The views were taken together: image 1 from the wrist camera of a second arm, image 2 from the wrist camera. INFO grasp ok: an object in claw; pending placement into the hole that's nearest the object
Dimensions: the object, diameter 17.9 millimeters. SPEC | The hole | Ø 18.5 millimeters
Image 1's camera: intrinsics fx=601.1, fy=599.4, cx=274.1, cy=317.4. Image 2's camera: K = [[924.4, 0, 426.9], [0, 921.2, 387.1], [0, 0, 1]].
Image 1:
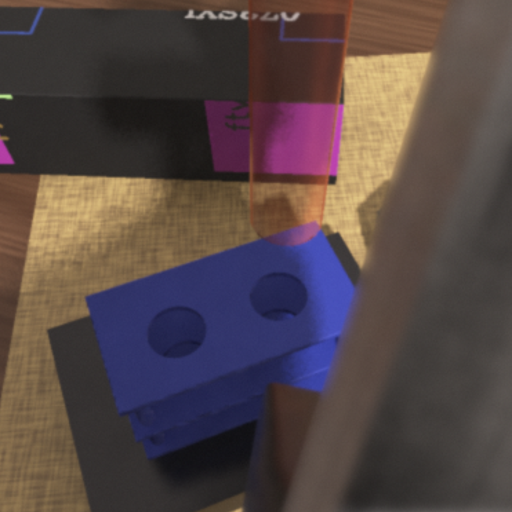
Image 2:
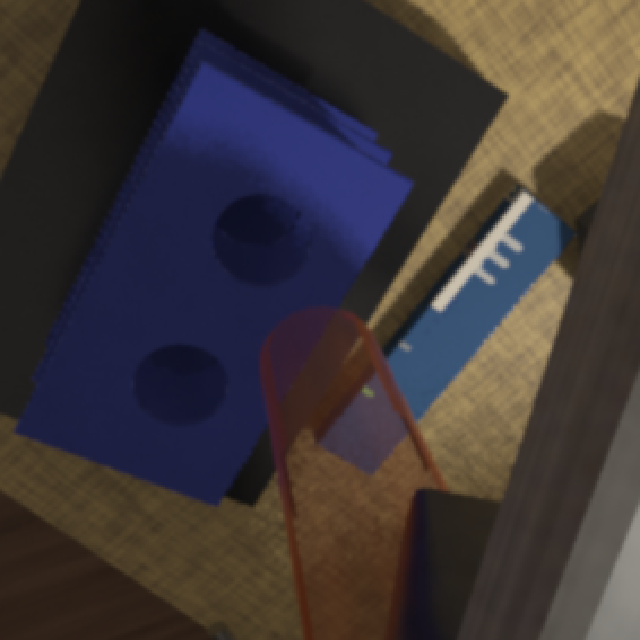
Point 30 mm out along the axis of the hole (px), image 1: (277, 237)
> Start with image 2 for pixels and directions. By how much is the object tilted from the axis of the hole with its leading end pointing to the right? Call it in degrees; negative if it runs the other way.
-1
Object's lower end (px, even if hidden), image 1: (286, 220)
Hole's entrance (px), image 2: (262, 241)
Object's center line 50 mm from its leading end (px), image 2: (378, 546)
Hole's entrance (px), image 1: (278, 295)
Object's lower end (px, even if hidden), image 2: (319, 361)
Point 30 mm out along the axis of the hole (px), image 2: (272, 302)
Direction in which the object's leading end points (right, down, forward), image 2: [-0.22, -0.40, 0.89]
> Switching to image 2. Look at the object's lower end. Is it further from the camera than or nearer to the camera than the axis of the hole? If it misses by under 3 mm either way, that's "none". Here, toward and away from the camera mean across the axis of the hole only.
Further
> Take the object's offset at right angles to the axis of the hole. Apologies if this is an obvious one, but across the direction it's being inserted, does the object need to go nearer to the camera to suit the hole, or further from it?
nearer
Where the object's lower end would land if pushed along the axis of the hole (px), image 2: (293, 259)
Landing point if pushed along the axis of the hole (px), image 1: (286, 313)
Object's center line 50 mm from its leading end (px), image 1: (298, 32)
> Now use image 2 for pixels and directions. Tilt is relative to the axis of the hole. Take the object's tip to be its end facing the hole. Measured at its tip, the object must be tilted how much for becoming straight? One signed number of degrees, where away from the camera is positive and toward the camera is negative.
-3°
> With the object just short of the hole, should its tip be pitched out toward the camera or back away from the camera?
Out toward the camera
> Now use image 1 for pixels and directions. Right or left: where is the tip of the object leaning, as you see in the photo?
left
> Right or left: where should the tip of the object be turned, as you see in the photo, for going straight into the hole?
right
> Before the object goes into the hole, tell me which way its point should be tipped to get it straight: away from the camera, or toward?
Away
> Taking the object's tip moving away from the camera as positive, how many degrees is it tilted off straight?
-2°
